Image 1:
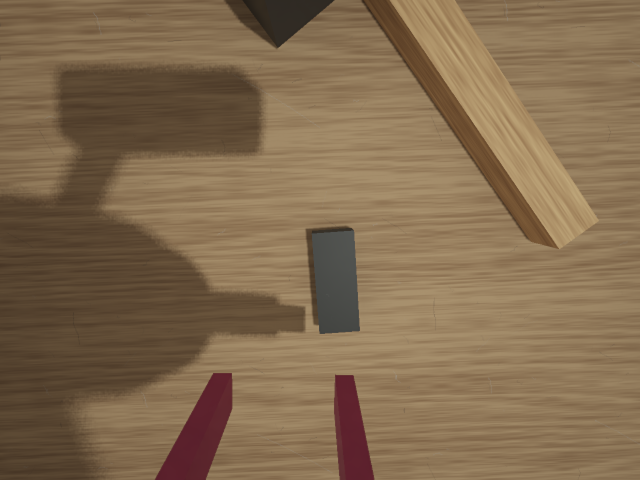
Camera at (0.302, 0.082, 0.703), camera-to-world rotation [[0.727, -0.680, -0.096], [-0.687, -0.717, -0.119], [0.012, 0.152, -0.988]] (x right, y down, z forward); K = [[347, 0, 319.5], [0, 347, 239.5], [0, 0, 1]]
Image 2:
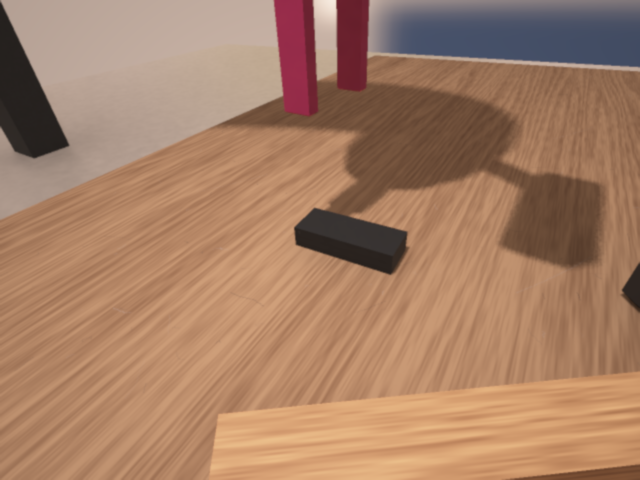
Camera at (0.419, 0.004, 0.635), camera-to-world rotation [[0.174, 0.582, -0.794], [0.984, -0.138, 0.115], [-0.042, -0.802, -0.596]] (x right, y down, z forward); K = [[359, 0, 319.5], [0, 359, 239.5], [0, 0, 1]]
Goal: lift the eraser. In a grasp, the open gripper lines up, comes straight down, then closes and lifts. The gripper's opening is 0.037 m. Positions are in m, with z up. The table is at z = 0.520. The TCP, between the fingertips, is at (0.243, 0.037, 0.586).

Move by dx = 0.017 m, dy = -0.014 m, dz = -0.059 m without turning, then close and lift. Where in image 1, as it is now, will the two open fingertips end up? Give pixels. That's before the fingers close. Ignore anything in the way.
(300, 322) and (370, 324)

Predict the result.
It's held firmly, and lifts cleanly.

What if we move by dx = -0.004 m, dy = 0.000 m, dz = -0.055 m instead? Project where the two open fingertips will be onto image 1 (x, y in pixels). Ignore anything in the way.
(252, 333) and (323, 334)

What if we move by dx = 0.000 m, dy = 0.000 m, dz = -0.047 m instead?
(255, 335) and (329, 336)

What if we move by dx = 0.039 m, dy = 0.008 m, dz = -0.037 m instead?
(299, 276) and (380, 278)

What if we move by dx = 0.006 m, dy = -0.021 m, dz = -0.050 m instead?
(294, 353) and (366, 354)
